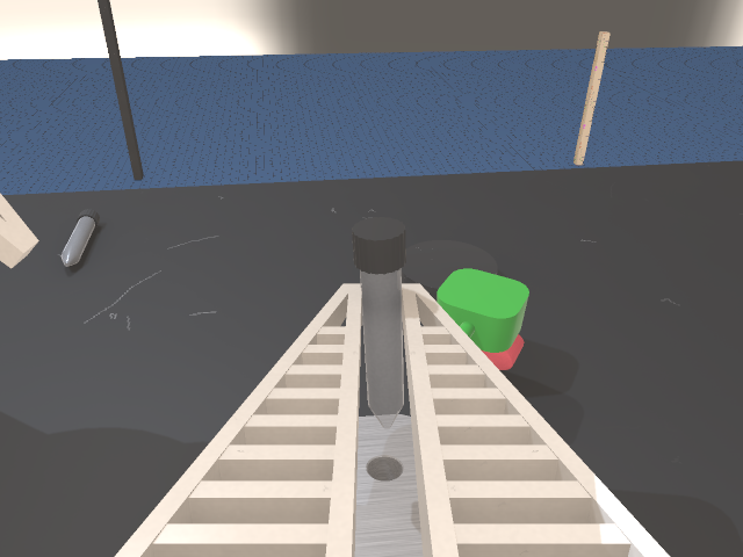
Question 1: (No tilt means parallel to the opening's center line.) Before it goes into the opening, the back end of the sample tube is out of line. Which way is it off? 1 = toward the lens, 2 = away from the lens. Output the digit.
1

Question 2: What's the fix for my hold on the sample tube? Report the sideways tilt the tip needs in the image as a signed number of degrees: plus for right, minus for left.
-2°

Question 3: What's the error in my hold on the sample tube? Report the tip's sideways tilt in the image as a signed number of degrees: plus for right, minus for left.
2°

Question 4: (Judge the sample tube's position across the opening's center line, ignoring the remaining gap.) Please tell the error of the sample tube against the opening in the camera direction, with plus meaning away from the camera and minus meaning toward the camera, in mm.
-4.4 mm
